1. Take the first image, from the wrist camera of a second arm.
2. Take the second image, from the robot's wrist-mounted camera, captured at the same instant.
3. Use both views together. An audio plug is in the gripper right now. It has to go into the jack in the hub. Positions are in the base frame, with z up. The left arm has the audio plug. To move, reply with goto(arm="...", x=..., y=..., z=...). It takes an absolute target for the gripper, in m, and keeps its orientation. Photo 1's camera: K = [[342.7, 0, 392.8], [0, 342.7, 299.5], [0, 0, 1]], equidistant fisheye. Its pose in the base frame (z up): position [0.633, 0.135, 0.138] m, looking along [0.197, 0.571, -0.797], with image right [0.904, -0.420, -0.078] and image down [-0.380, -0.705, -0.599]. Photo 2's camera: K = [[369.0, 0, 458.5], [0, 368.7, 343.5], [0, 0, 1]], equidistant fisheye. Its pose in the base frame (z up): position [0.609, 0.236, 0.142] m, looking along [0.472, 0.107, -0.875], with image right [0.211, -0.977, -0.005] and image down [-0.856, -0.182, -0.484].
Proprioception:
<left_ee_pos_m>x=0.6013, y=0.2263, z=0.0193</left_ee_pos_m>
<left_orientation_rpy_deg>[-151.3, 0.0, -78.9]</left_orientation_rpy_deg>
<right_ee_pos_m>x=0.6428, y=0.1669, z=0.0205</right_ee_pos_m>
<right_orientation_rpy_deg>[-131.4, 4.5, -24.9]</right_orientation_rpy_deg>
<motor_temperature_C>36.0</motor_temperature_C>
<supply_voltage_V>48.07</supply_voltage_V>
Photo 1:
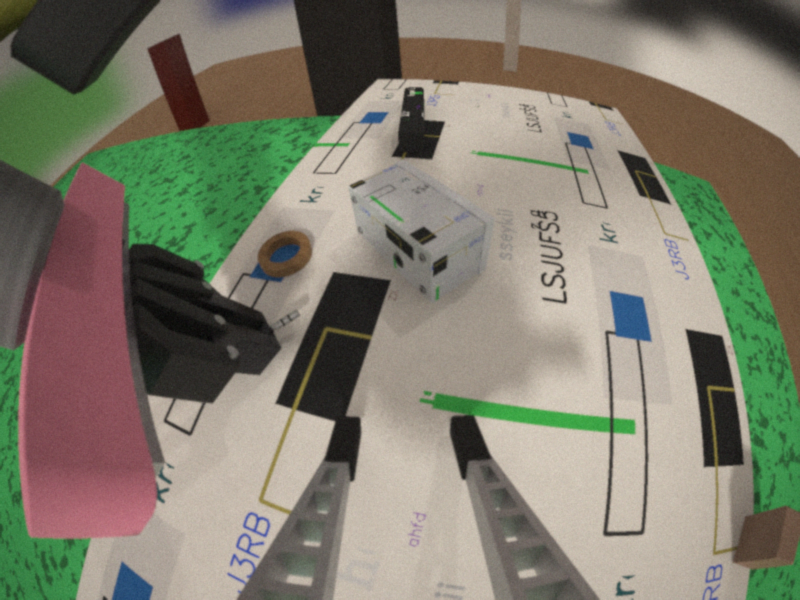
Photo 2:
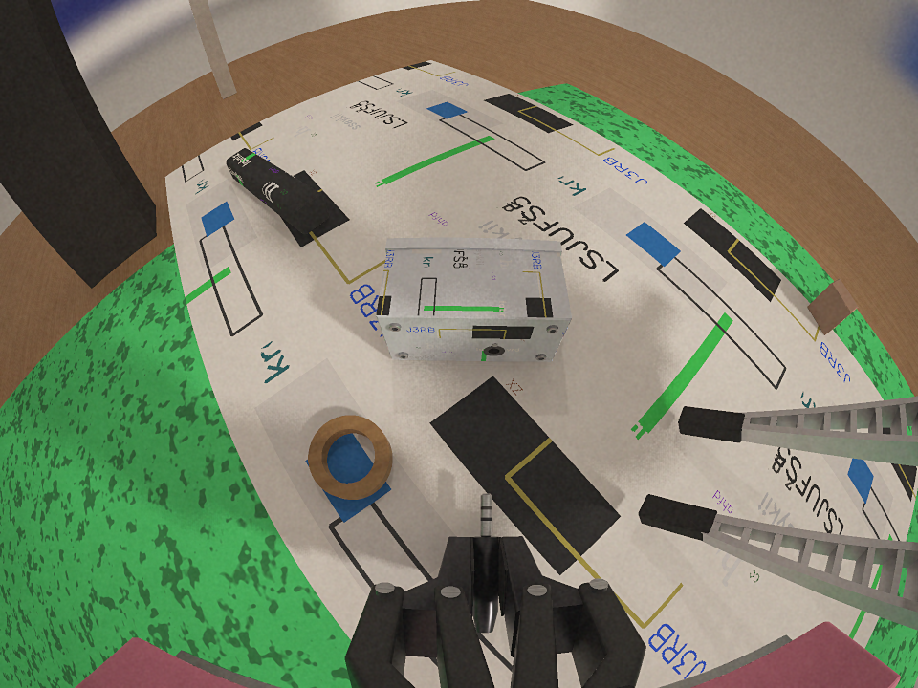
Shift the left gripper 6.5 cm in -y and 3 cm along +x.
goto(arm="left", x=0.6313, y=0.1613, z=0.0193)
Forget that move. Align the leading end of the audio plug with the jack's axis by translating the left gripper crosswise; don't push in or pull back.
goto(arm="left", x=0.6019, y=0.2230, z=0.0189)
